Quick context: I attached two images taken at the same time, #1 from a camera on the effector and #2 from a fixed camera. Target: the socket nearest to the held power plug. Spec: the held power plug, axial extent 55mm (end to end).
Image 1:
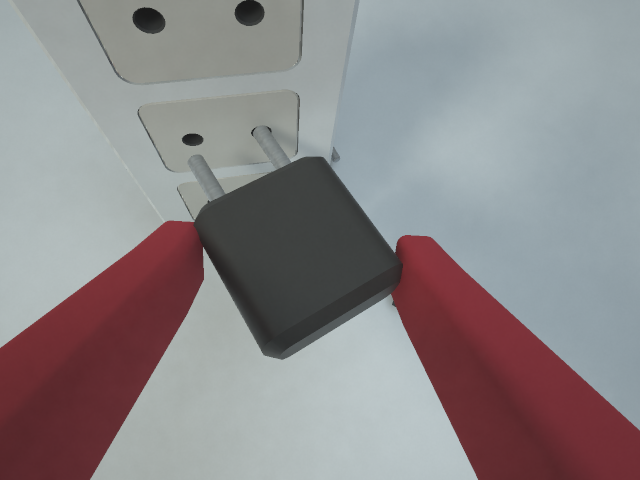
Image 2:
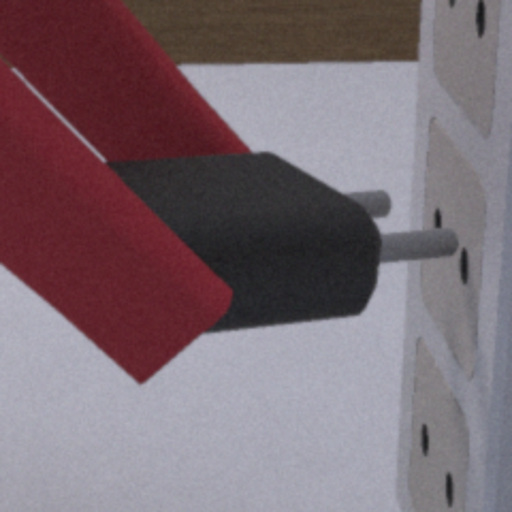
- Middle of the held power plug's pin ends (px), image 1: (227, 144)
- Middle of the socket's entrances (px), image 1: (227, 136)
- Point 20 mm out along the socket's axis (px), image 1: (235, 199)
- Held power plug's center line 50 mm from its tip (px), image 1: (328, 300)
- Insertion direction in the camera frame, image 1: [-0.18, -0.93, 0.32]
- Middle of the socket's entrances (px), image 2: (450, 245)
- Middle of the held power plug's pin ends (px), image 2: (418, 222)
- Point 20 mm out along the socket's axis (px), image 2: (325, 248)
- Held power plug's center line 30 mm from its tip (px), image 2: (250, 237)
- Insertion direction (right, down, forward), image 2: [0.98, -0.04, 0.20]
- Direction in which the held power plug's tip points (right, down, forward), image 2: [0.84, -0.14, 0.53]
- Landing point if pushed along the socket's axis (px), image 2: (452, 221)
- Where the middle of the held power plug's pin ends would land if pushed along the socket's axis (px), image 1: (225, 127)

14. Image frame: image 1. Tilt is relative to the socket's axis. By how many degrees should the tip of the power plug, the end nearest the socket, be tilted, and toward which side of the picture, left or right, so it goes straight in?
21° to the right

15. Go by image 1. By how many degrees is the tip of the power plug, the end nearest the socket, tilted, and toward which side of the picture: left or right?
21° to the left

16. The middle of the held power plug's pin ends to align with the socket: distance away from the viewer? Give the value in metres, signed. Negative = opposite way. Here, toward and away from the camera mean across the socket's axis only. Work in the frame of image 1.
0.004

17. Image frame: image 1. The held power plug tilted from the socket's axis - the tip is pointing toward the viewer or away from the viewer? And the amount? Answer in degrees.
Away, 5°

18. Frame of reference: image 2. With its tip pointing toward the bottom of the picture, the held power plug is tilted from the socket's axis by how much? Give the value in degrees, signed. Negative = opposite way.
-4

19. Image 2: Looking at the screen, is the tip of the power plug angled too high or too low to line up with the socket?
Too high

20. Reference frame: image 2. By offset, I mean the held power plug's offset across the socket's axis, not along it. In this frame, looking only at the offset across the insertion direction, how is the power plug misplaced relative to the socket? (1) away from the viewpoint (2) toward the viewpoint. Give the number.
2

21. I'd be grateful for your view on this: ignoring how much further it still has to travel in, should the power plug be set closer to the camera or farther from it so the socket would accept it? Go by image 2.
farther
